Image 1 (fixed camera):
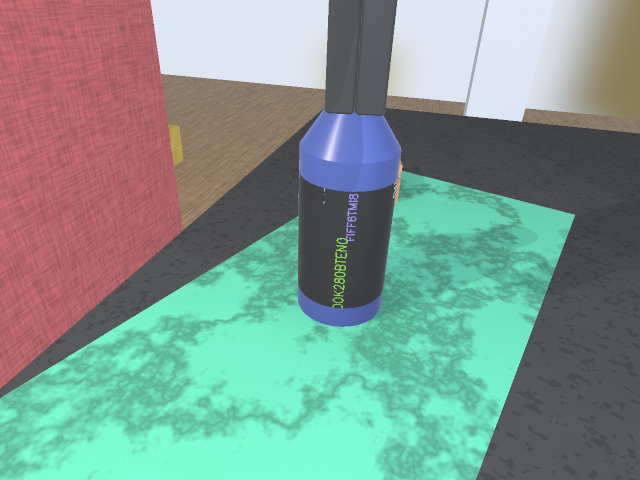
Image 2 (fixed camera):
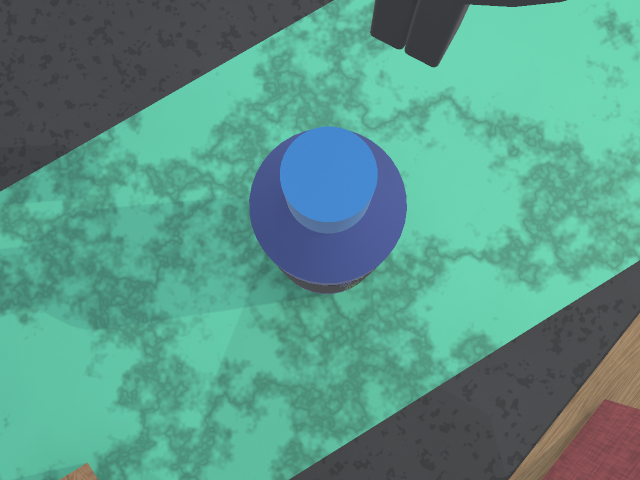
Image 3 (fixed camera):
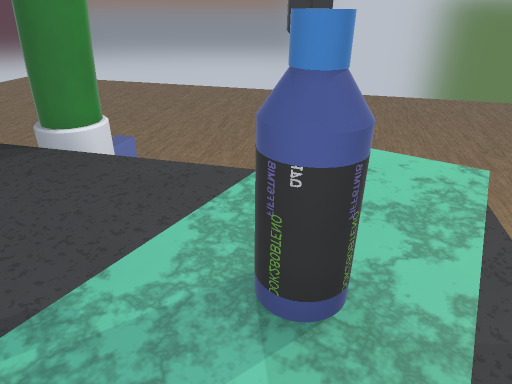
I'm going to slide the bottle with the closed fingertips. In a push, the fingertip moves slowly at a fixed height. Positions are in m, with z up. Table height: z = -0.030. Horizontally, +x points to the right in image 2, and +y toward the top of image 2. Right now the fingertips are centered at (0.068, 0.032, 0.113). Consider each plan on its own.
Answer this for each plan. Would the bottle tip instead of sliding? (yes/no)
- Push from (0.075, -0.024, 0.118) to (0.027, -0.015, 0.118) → yes
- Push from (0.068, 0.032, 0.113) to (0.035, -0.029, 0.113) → yes
